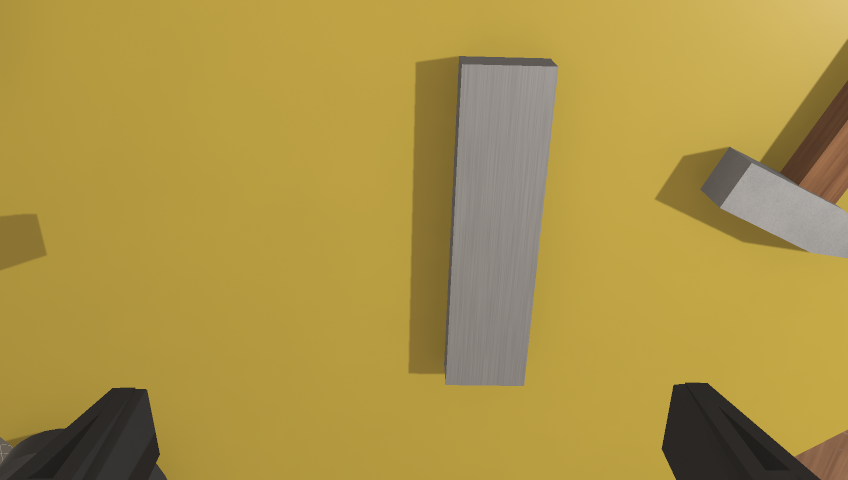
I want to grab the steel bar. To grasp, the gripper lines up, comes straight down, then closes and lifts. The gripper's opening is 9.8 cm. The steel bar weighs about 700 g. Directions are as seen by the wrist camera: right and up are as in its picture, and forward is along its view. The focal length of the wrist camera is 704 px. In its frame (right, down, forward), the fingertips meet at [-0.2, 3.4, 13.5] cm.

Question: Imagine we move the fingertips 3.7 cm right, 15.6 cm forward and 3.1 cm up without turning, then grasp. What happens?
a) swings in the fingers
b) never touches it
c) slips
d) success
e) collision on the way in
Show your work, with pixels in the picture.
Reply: Open fingertips: [388, 249] and [624, 248]
Their height above the table: 2.3 cm
Way in: clear.
Between the pads: nothing. They close 0.6 cm short of it.
Answer: b

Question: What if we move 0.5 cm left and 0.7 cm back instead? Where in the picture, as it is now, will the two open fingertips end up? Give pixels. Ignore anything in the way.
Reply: [109, 432] and [651, 426]

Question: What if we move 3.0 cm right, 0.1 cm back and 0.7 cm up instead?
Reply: [312, 385] and [828, 380]
